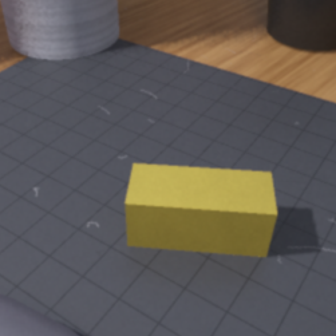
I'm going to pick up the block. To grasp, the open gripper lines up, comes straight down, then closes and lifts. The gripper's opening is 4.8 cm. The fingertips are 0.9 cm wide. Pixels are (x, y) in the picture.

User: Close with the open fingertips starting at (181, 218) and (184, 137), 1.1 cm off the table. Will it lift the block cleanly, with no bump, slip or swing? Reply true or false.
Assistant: false
